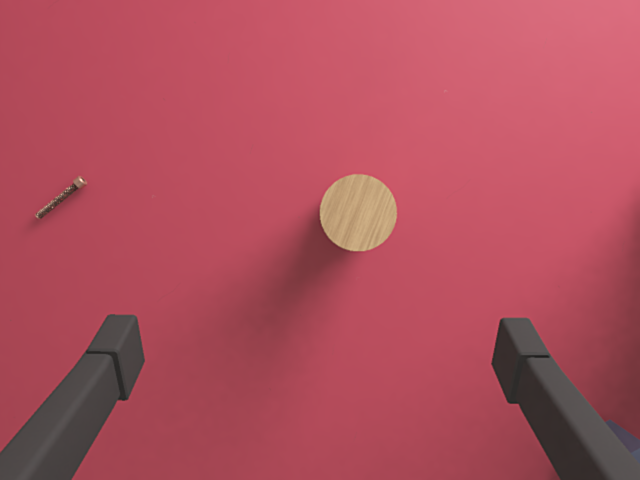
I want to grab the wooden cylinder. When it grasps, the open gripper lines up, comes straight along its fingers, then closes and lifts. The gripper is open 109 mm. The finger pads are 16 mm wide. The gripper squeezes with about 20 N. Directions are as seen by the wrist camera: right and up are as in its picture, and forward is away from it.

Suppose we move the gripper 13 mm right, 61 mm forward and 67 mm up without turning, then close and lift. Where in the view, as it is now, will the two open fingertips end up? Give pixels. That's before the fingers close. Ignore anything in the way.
[220, 153] and [479, 155]

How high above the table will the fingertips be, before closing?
63 mm

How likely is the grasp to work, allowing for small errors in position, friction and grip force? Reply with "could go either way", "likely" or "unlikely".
unlikely

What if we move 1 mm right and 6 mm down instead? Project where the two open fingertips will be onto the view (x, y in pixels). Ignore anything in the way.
[145, 357] and [498, 360]

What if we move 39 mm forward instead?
[175, 320] and [461, 322]

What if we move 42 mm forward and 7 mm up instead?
[177, 301] and [459, 304]

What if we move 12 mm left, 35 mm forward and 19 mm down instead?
[139, 373] and [431, 375]

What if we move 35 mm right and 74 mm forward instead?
[274, 308] and [518, 310]

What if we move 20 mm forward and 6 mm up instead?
[161, 312] and [475, 314]

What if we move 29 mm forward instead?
[168, 323] and [468, 326]
